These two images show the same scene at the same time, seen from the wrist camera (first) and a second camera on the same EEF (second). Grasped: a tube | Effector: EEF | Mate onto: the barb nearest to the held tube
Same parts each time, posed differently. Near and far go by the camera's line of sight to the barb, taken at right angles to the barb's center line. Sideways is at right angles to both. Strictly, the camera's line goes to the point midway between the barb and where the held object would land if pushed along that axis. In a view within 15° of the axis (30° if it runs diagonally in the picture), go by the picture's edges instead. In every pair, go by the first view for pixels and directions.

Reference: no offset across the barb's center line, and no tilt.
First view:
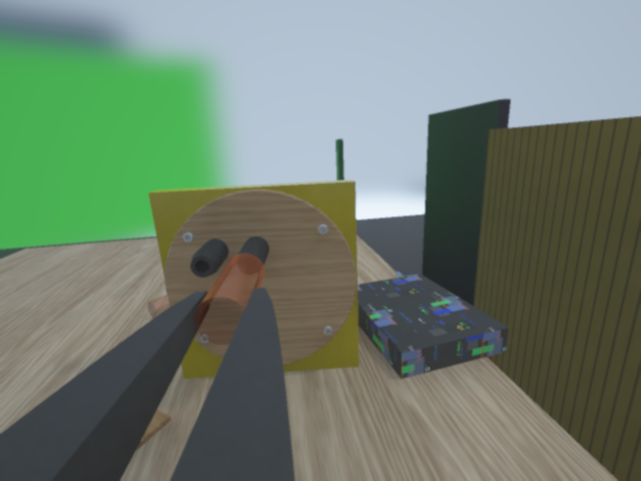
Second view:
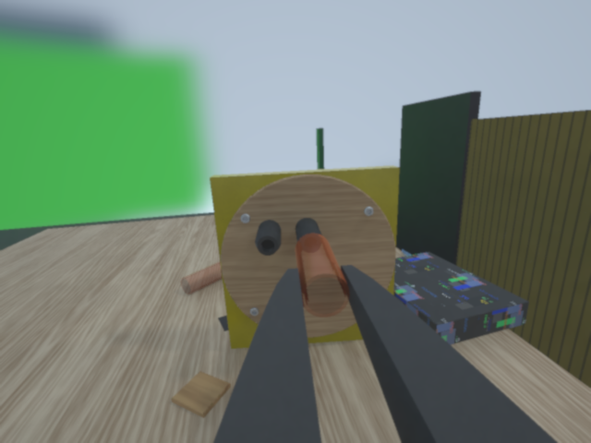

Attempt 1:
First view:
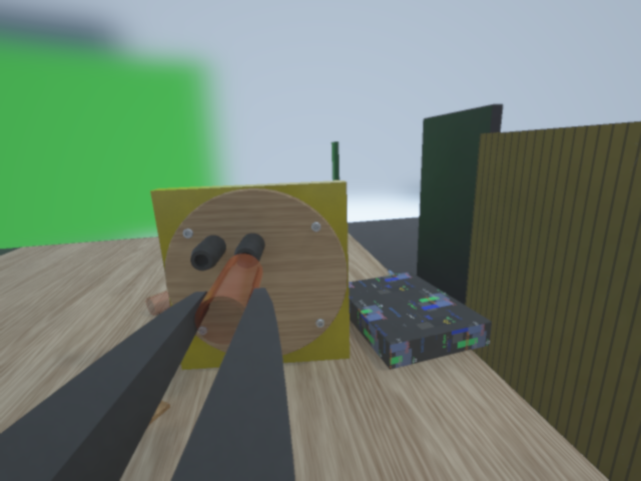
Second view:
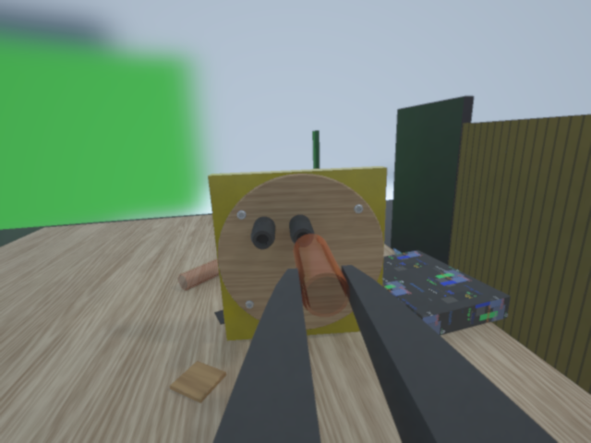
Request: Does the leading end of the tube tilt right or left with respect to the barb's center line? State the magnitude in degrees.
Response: 0°

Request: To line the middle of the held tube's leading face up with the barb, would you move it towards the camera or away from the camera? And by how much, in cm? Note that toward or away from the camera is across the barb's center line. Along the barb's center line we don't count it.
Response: away, 0.12 cm

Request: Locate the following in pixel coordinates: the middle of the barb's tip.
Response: (246, 258)

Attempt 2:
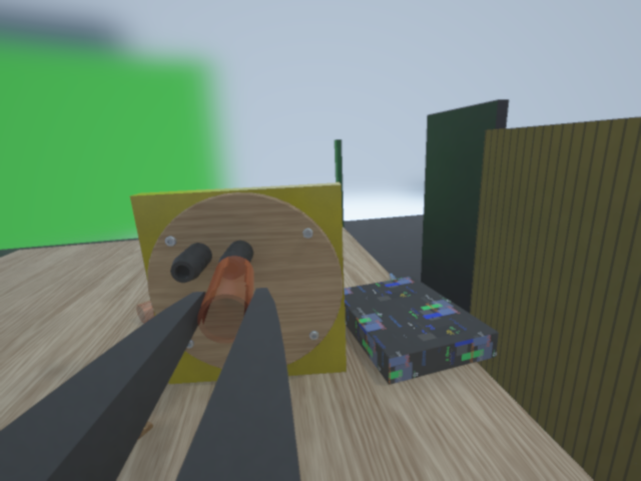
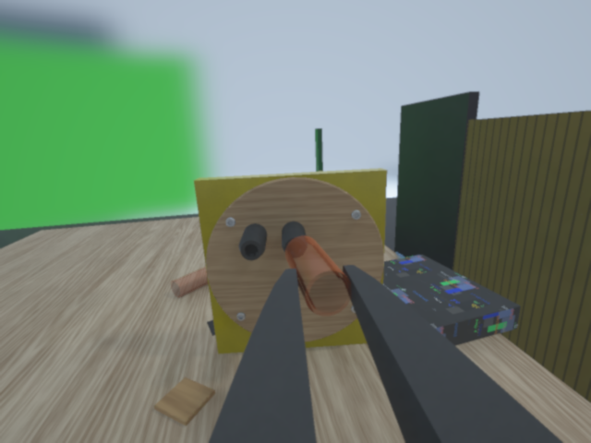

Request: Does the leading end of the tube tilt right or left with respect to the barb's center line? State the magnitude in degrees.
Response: left, 6°

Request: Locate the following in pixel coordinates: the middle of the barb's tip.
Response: (230, 269)
